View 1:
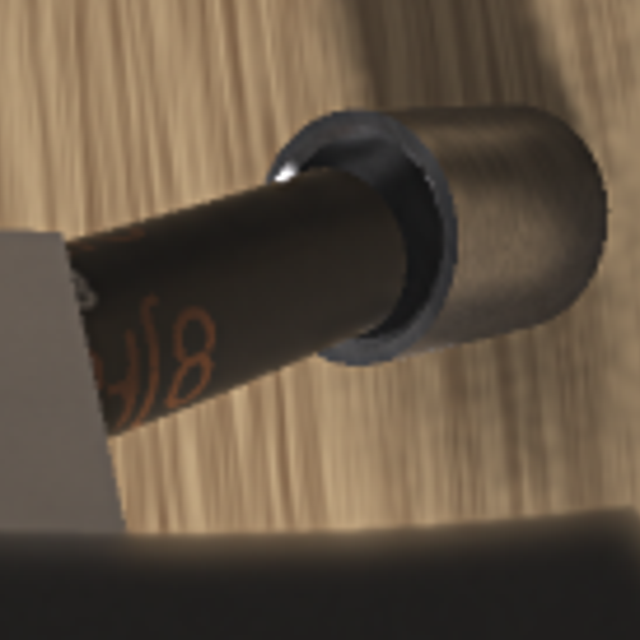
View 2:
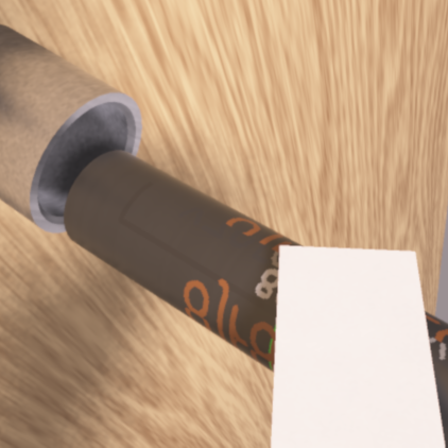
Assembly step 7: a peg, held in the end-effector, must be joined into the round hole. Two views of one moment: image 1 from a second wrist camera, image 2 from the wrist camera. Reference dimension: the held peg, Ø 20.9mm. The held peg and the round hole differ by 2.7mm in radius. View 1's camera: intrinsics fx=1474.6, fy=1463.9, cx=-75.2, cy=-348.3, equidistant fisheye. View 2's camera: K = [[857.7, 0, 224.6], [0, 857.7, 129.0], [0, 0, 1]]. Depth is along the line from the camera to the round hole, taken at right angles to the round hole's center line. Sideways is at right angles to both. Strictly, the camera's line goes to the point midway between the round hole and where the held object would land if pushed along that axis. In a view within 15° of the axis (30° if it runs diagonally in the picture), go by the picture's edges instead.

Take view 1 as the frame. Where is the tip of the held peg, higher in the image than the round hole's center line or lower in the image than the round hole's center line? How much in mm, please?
lower, 1.5 mm
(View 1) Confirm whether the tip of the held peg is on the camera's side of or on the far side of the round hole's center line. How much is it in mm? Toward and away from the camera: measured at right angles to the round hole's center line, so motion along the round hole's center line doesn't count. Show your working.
View 1: tip at (333, 252), round hole at (350, 238)
View 2: tip at (104, 198), round hole at (89, 163)
Let g be the gap along the axis, d the offset away from view 1's camera, and s the offset downward in view 1
s ≈ 1.5 mm
In view 1 it looks 2.1 mm out along the axis: 0.63 g + 0.77 d = 2.1
In view 2 it looks 4.2 mm across the axis (down is positive): -0.97 d - 0.26 s = 4.2
Solving: g = 9.1 mm, d = -4.7 mm
So: camera's side, 4.7 mm
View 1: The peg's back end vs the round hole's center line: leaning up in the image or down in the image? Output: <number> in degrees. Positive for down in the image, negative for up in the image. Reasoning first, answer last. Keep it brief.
Tip at (333, 252)
30 mm back along its center line: (153, 317)
If it were straight, that would be at (146, 271)
The difference has a component of 46.1 px down in the image
At about 9.35 px/mm, that's 46.1 / 9.35 = 4.9 mm
Its back end leans asin(4.9 / 30) = 9° that way, so its tip points up in the image
So: 9
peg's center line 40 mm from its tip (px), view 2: (258, 290)
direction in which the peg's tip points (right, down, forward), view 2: [-0.75, -0.35, 0.56]
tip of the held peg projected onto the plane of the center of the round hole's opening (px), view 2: (72, 177)
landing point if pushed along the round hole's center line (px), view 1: (381, 246)
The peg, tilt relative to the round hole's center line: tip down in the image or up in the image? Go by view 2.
down
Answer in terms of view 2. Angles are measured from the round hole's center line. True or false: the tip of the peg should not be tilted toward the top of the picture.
False
